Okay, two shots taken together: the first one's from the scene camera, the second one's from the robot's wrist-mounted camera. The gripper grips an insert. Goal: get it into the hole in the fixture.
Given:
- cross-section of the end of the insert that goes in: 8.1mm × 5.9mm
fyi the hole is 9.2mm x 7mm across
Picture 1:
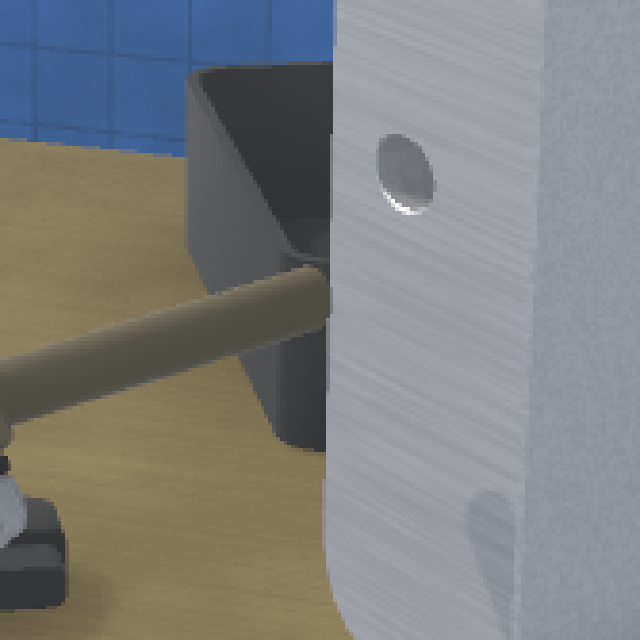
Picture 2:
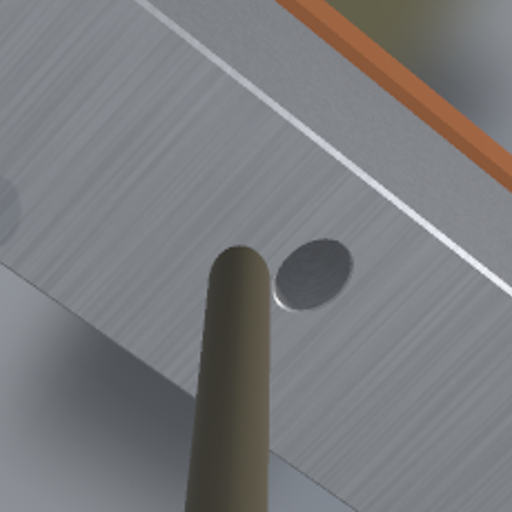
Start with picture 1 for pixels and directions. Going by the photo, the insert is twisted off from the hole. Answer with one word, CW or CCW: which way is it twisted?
CCW
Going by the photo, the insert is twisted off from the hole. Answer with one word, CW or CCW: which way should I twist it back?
CW
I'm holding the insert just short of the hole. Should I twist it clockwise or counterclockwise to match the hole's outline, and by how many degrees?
Clockwise, 41 degrees.
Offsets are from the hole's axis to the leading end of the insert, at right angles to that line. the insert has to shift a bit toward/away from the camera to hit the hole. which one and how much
toward, 4.0 mm
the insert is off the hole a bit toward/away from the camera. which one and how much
away, 4.0 mm
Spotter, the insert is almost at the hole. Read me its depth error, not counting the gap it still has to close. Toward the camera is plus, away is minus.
-4.0 mm
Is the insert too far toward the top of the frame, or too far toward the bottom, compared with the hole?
Too far toward the bottom
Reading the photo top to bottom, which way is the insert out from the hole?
Toward the bottom
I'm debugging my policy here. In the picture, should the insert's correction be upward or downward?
Upward
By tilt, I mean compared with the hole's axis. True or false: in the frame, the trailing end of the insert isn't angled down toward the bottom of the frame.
False
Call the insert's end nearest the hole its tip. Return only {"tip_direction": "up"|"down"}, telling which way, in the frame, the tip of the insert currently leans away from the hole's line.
{"tip_direction": "up"}
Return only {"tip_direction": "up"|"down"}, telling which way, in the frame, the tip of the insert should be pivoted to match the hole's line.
{"tip_direction": "down"}
